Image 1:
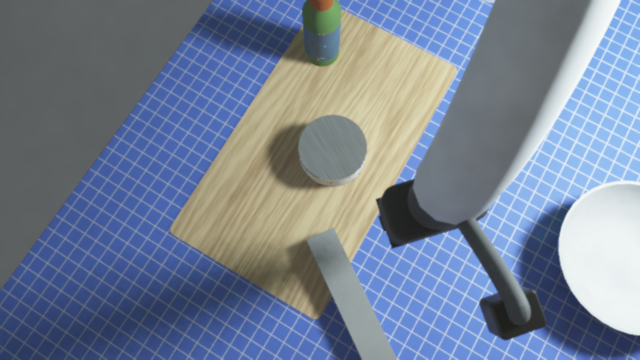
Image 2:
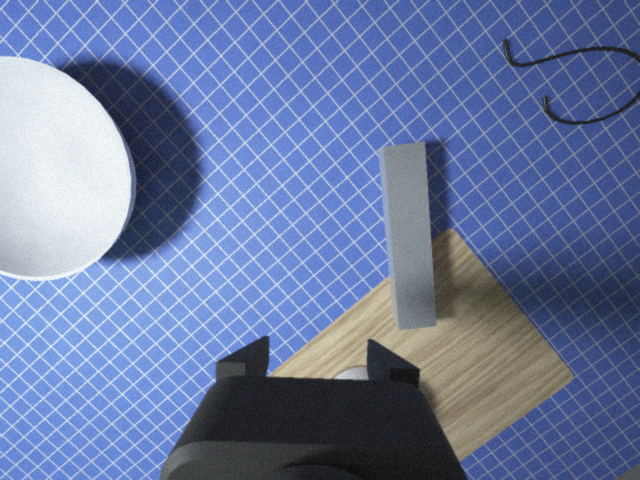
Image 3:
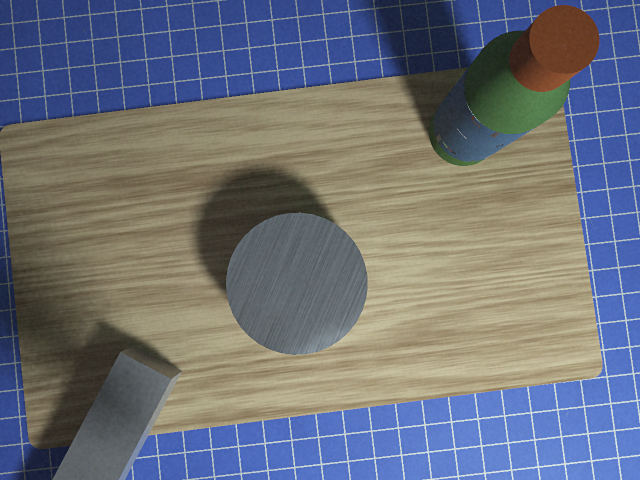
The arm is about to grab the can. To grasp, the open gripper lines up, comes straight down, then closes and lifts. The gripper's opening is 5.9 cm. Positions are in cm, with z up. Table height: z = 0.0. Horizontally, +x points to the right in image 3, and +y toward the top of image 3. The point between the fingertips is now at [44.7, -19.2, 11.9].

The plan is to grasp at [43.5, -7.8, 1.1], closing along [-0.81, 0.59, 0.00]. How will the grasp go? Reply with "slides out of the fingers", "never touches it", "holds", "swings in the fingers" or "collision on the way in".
collision on the way in
